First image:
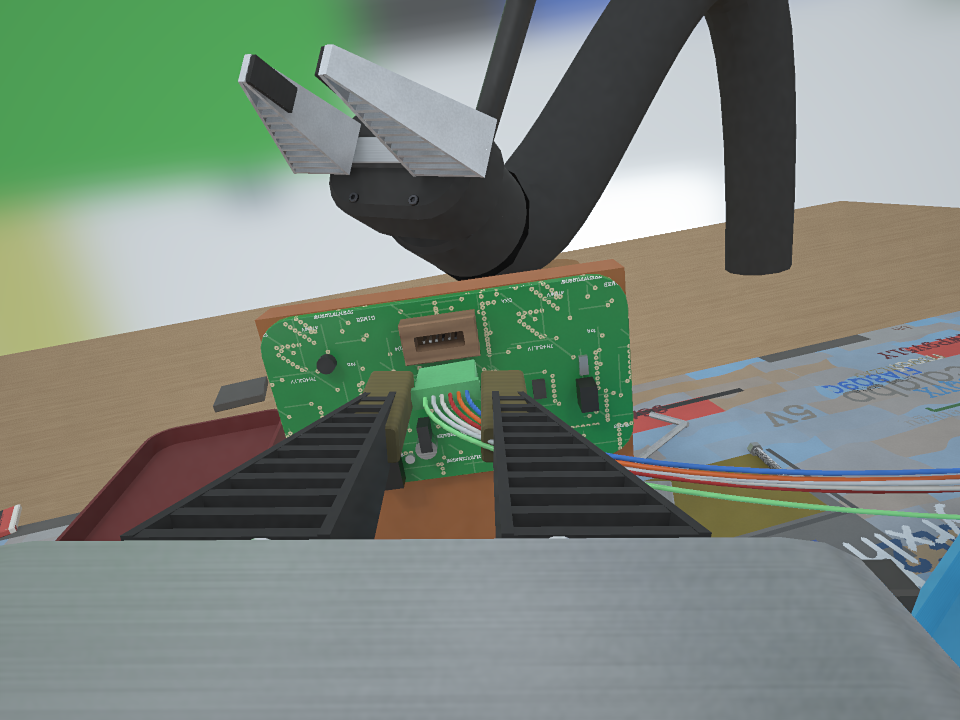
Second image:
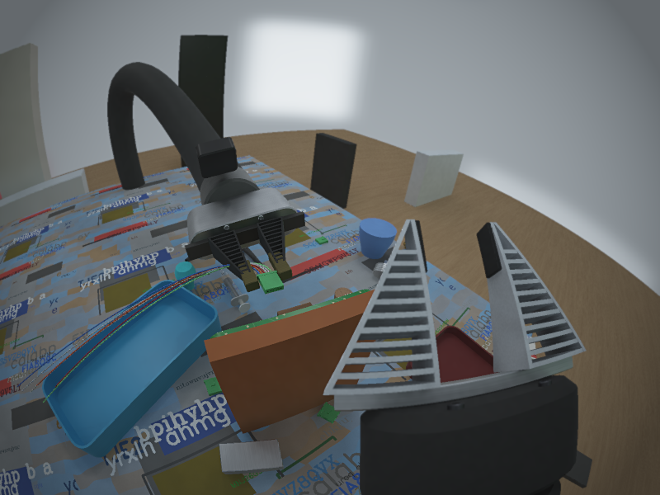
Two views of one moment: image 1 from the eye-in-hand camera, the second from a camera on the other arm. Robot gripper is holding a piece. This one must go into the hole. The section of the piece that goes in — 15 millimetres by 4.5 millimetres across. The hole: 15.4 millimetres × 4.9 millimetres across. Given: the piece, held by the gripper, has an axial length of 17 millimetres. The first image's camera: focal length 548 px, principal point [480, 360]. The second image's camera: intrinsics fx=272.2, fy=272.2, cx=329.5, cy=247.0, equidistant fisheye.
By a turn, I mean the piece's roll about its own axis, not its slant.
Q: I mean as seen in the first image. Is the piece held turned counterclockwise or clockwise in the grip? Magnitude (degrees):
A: 9° counterclockwise

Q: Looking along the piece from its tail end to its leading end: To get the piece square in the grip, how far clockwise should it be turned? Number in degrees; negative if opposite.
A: 9
